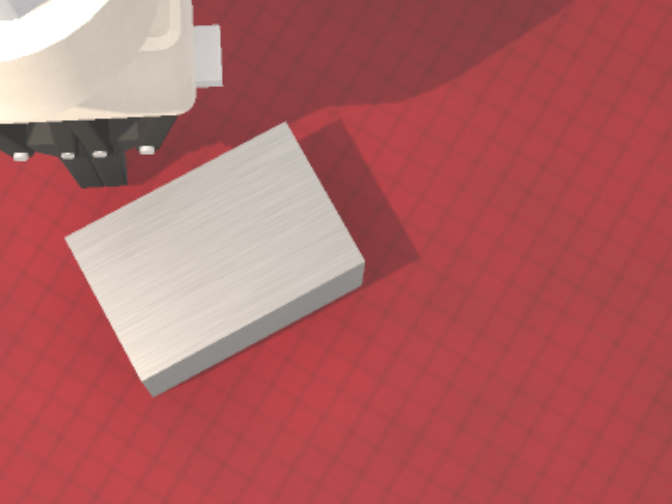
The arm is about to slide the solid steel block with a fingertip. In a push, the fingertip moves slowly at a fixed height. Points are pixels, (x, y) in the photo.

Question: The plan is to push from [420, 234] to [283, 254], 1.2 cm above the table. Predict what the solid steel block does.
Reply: It slides along with almost no turn.
